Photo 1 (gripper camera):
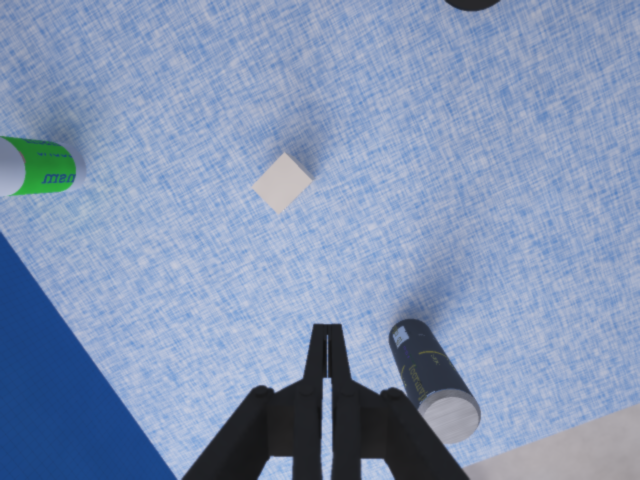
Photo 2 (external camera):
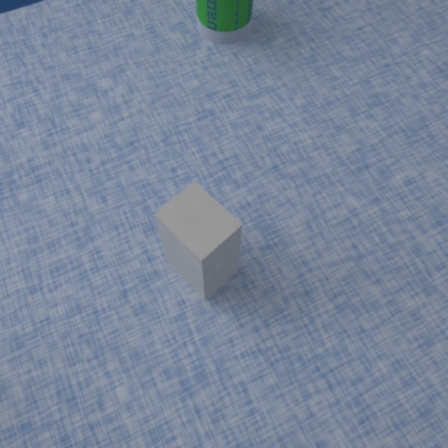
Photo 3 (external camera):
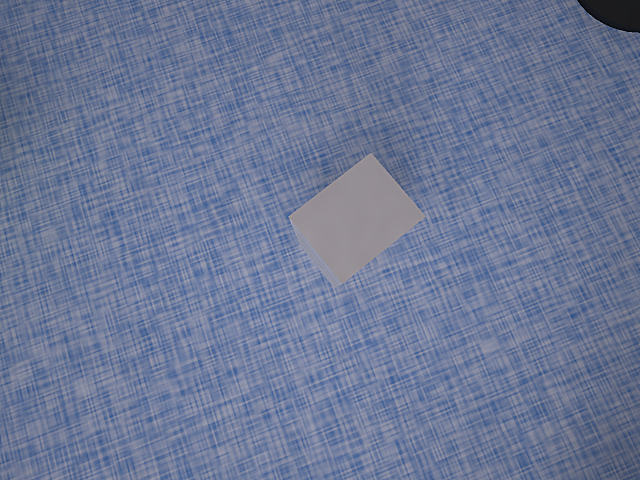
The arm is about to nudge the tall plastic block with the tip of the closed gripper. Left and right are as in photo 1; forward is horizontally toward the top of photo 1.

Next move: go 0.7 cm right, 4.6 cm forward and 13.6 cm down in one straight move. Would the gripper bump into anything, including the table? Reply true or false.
false
